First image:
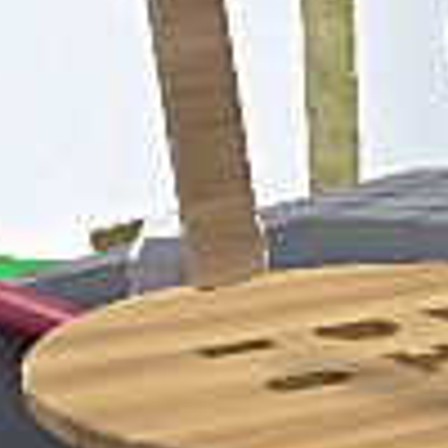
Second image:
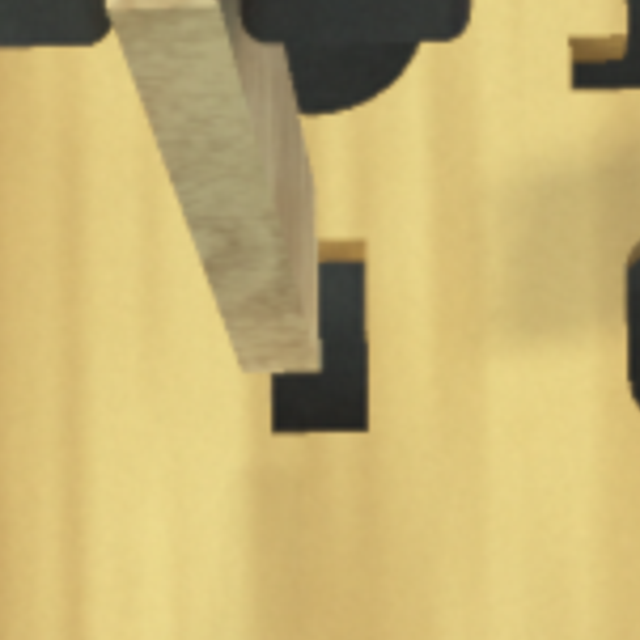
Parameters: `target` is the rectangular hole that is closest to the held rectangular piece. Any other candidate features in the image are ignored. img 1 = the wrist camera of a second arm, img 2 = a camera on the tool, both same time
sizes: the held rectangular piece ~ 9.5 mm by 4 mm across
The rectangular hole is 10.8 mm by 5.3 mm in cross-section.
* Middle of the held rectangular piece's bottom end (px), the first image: [228, 284]
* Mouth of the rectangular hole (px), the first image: [237, 348]
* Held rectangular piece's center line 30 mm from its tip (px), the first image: [194, 59]
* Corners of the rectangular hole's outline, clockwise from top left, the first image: [192, 350], [264, 338], [282, 346], [209, 358]
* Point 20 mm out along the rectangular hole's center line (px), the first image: [230, 198]
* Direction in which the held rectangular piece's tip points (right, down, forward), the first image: [0.15, 0.96, 0.24]
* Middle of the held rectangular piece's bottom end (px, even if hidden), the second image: [279, 283]
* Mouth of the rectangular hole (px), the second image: [318, 336]
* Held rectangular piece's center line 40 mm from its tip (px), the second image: [202, 19]
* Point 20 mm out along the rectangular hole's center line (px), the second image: [311, 198]
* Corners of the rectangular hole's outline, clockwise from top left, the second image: [267, 241], [365, 238], [369, 431], [270, 434]
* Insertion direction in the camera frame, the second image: [0.05, 0.15, 0.99]
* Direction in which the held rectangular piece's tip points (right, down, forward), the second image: [0.09, 0.07, 0.99]
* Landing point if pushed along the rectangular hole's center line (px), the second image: [284, 337]
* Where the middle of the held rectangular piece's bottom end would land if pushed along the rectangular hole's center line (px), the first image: [231, 345]
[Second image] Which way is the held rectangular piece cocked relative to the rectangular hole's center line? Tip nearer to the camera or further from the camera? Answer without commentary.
Further
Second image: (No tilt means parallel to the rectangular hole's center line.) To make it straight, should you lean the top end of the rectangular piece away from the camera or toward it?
away
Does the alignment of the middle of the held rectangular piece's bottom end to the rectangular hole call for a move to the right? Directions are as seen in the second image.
Yes
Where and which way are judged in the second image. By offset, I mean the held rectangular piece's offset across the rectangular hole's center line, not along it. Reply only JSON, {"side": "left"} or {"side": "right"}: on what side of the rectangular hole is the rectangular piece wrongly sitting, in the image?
{"side": "left"}
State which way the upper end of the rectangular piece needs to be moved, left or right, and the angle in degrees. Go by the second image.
Right, 3 degrees
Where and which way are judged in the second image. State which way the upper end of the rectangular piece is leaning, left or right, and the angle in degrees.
Left, 3 degrees
